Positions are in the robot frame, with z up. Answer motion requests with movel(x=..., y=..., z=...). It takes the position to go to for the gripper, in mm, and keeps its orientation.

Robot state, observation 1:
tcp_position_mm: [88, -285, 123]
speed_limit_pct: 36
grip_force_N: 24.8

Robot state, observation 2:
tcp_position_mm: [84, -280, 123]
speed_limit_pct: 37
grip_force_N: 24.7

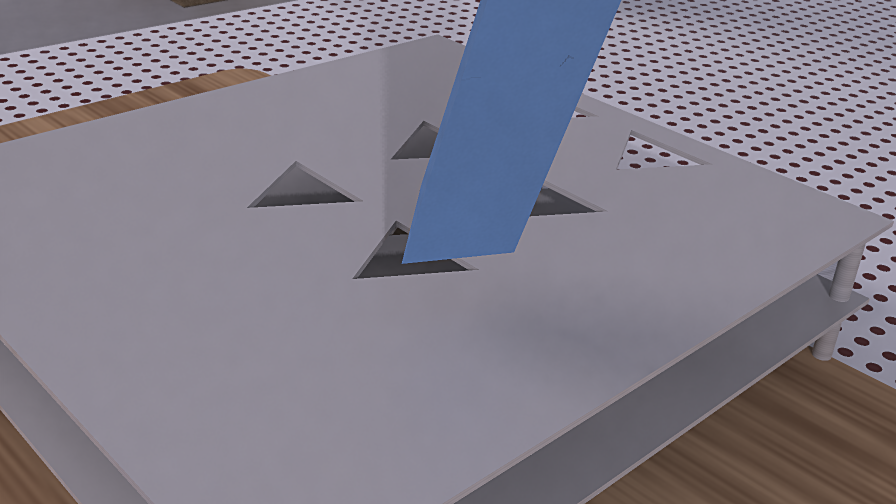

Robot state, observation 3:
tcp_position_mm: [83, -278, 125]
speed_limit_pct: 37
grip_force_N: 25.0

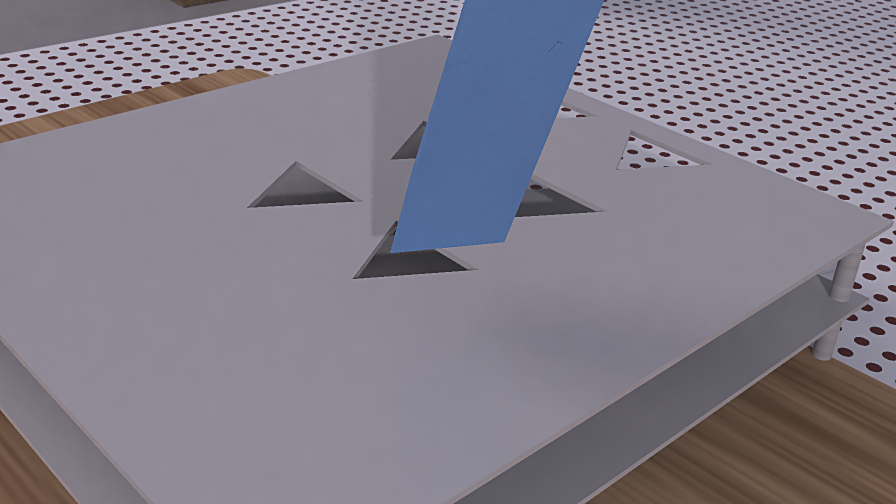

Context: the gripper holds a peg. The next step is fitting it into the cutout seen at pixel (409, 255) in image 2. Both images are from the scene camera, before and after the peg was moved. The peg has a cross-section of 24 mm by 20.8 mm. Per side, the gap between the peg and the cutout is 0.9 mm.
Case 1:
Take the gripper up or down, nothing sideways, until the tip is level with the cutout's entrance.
movel(x=83, y=-278, z=107)

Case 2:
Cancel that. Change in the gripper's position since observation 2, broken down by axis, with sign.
[-1, 2, 2]
